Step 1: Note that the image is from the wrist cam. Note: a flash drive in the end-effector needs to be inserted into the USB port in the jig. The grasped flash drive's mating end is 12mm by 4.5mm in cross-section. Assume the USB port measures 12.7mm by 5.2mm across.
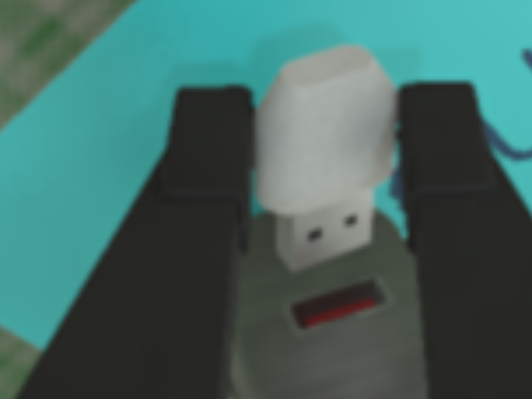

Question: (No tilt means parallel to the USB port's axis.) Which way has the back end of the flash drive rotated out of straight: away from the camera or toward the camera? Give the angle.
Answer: Toward the camera, 2.5°

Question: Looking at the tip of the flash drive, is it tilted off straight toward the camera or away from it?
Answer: Away

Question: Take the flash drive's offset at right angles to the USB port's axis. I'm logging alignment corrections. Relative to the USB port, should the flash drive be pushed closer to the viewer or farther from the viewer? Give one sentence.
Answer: It should be pushed closer to the viewer.

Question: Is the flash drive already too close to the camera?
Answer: No

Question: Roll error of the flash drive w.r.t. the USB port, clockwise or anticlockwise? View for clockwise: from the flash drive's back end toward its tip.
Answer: Anticlockwise

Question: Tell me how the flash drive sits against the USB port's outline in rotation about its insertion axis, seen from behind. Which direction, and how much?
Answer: Counterclockwise, 9.9 degrees

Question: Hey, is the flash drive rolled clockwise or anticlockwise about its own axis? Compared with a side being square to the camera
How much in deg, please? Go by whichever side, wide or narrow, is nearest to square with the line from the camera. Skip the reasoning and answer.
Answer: Anticlockwise, 30.0°

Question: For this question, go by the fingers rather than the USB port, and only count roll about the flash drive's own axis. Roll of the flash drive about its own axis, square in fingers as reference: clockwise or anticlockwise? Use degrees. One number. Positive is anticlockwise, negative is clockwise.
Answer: 29.0

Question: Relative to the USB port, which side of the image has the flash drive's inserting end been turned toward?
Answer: Left

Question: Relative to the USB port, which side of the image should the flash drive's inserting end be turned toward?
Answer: Right

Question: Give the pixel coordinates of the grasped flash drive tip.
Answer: (324, 247)

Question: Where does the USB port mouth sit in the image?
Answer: (338, 304)

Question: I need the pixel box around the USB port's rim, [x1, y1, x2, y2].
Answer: [287, 278, 388, 330]

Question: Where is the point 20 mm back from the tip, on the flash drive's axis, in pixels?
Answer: (326, 132)

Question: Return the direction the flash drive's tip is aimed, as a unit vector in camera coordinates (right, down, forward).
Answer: [0.05, 0.82, 0.57]

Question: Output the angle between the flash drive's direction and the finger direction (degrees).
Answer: 85.9°

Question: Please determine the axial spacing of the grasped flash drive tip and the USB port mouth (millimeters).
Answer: 7 mm

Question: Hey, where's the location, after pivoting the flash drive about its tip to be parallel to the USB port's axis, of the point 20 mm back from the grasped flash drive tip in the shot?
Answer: (310, 129)

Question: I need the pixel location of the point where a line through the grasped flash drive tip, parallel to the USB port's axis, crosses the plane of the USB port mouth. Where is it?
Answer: (328, 284)
